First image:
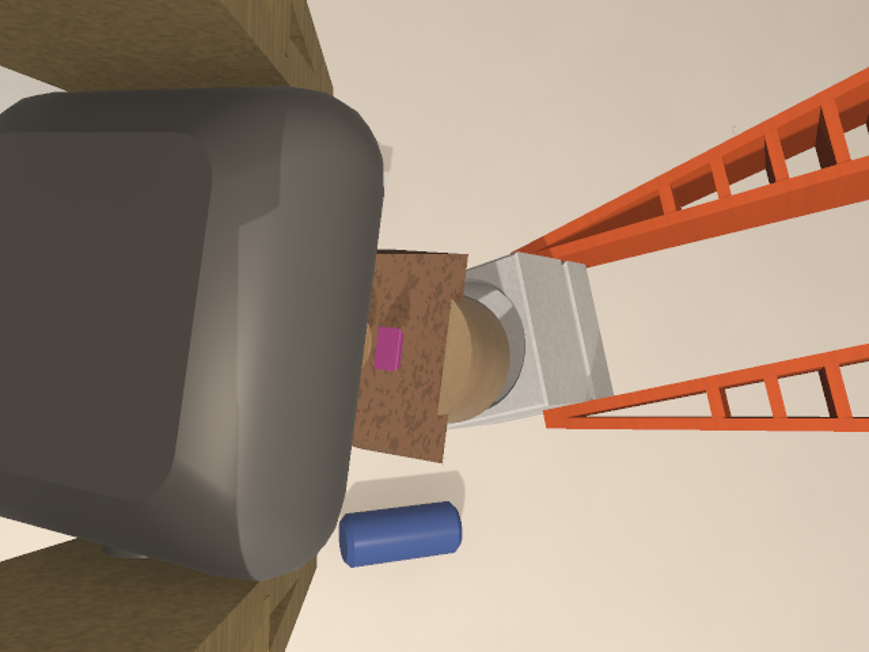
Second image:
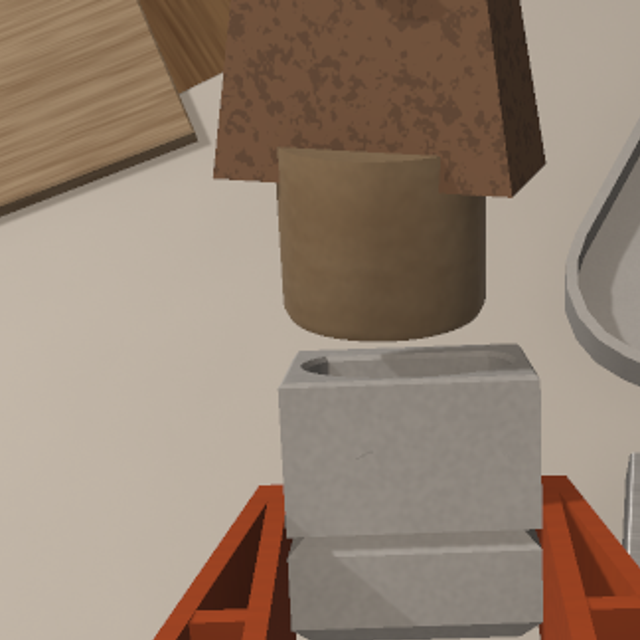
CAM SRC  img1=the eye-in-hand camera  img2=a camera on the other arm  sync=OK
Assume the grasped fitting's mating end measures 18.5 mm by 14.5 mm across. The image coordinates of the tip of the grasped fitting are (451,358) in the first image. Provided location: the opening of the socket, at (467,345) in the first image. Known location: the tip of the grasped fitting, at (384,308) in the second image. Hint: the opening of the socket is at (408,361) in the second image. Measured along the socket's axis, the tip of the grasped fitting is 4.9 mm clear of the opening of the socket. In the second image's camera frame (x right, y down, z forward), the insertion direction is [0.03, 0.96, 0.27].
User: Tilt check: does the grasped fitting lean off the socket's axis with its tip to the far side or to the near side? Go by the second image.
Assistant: far side

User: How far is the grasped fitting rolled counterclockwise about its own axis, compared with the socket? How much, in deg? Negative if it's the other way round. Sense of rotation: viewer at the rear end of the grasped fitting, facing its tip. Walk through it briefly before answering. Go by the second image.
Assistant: Across its tip, its midline runs from (296,301) to (476,316)
Matched to the socket, that would run from (289,311) to (479,306)
So it's rolled about 19° clockwise
=> -19

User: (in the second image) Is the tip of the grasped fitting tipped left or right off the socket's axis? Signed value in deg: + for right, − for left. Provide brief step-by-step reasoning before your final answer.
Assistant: Tip at (384,308)
20 mm back along its center line: (378,83)
If it were straight, that would be at (376,79)
The difference has a component of 2.2 px right
At about 11.51 px/mm, that's 2.2 / 11.51 = 0.2 mm
Its rear end leans asin(0.2 / 20) = 1° that way, so its tip points left
=> -1

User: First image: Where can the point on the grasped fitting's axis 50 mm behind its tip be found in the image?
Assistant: (236,328)

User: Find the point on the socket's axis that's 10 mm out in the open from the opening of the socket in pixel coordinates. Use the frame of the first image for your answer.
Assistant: (427,345)

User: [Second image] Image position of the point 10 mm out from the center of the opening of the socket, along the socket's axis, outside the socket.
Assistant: (404,251)

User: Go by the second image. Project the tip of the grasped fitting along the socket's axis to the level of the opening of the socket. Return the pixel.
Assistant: (386,362)

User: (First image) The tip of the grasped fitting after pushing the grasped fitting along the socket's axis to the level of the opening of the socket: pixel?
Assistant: (470,358)
